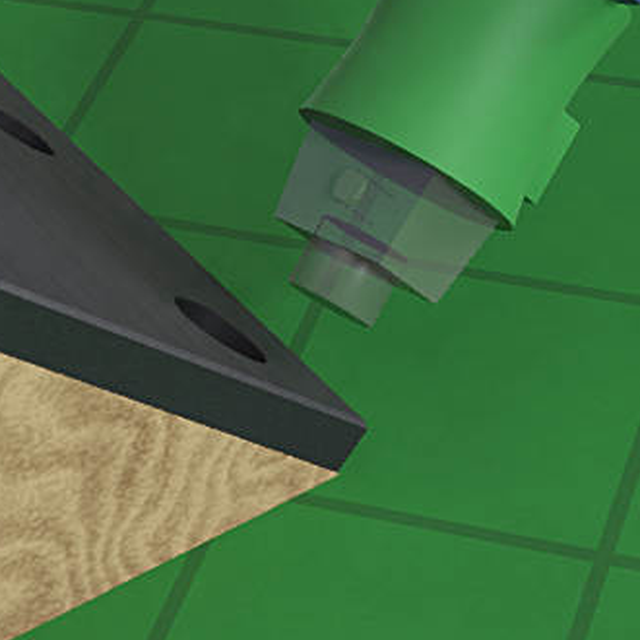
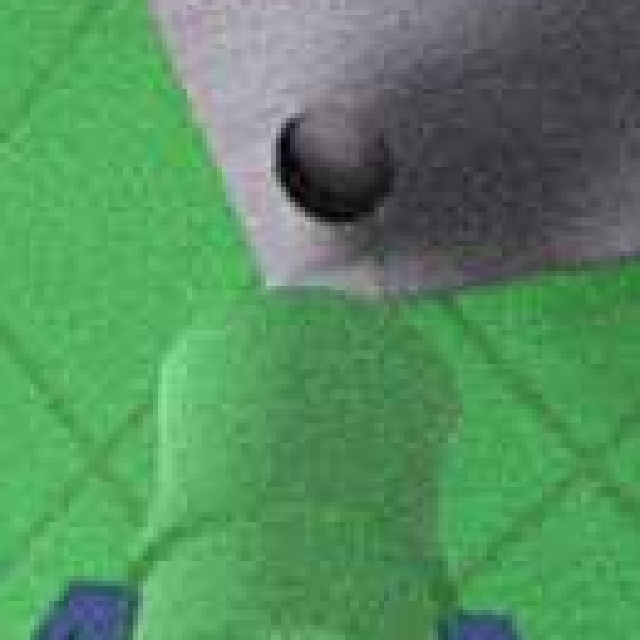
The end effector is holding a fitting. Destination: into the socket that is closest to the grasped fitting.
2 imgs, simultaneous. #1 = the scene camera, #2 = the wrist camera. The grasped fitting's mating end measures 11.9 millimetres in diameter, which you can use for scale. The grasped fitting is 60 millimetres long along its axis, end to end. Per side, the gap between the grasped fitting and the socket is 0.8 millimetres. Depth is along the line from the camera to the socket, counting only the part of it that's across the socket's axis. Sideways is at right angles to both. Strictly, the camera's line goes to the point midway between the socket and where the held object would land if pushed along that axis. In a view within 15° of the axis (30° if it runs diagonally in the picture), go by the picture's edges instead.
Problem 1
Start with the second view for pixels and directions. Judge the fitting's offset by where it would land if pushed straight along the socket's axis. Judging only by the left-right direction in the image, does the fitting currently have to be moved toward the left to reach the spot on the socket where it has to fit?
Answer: Yes
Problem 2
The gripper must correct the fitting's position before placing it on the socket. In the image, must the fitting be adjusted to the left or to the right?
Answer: To the left
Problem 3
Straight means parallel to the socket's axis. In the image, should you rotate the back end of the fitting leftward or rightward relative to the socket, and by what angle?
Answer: Leftward, 14°
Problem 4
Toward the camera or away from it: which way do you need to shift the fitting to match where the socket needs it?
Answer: Toward
